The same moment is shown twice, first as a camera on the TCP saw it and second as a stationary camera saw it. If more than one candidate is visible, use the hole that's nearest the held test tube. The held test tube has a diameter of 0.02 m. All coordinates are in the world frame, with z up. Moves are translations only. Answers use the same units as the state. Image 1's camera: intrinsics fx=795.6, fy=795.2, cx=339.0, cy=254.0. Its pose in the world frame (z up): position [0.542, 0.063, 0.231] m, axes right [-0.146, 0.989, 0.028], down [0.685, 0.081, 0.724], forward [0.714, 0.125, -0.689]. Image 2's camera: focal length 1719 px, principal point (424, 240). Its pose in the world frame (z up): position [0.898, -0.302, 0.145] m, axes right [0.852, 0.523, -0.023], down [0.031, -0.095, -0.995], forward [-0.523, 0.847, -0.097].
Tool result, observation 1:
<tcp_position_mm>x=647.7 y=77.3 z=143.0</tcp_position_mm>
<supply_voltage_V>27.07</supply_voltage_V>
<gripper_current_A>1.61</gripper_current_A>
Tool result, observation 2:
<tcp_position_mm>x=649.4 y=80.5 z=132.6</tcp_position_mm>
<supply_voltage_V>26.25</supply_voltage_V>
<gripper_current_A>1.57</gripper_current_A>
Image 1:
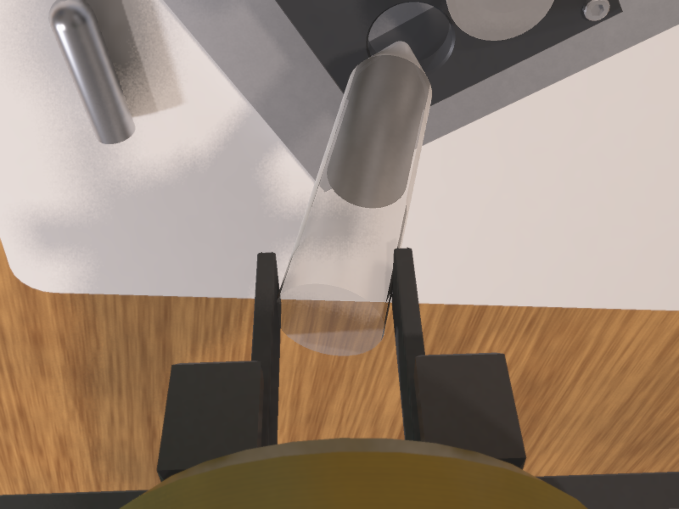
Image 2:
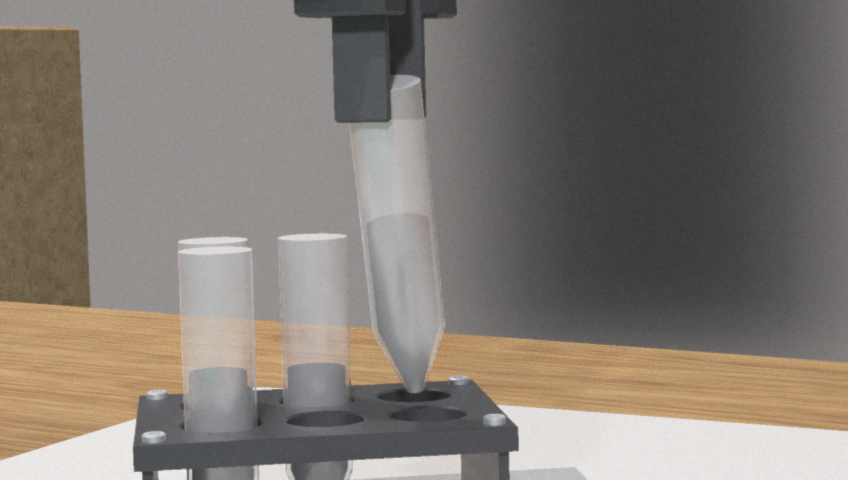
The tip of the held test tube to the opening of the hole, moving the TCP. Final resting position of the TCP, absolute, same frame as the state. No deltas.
x=651.2 y=84.1 z=125.3
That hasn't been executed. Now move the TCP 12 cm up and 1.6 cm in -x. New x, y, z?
x=633.4 y=80.5 z=252.6
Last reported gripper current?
1.57 A
